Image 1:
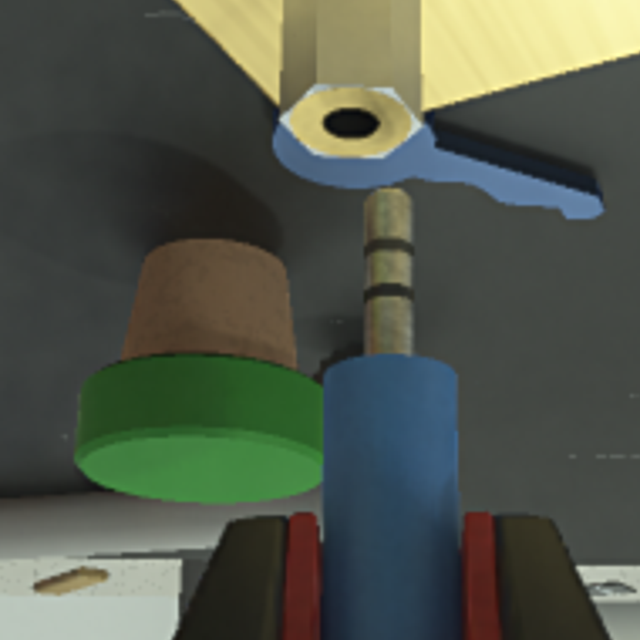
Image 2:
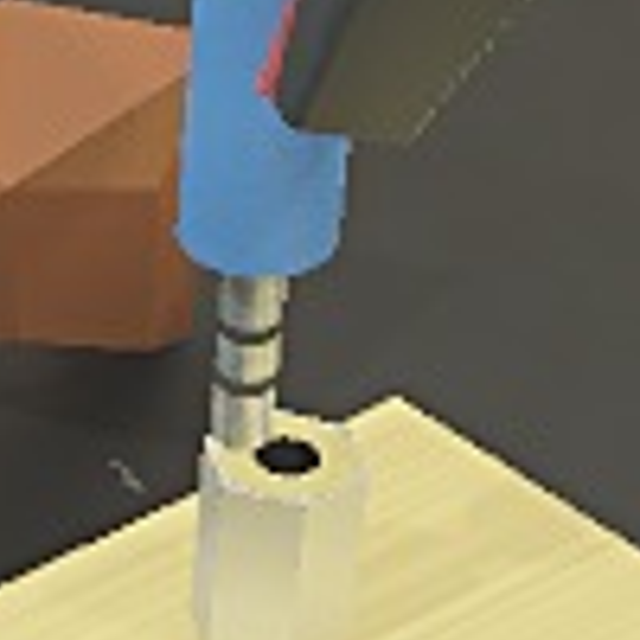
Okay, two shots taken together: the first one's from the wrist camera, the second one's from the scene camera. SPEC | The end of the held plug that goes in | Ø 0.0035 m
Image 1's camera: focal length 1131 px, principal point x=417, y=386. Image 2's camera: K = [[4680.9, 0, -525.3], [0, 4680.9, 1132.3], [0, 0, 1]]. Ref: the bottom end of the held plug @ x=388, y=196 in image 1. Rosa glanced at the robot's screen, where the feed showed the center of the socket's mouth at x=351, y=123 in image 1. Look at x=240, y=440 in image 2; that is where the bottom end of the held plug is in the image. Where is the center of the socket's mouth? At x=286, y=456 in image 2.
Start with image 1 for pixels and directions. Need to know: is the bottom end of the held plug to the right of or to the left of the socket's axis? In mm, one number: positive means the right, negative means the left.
2.7
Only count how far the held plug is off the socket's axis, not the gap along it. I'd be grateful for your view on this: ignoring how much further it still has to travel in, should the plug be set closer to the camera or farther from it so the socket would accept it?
closer
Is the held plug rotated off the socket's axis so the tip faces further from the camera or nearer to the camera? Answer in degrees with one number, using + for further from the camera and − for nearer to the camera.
-1
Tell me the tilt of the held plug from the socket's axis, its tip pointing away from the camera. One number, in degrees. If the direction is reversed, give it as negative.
-1
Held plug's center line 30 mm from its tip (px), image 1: x=391, y=614
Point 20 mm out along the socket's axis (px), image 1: x=348, y=391
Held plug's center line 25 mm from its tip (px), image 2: x=272, y=60
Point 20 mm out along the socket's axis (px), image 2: x=318, y=162
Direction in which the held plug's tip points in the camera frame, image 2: [0.04, 0.73, 0.68]
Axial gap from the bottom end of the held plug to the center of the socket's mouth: 3.5 mm
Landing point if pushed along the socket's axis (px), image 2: x=234, y=490
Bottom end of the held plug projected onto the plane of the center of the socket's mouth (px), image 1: x=388, y=154
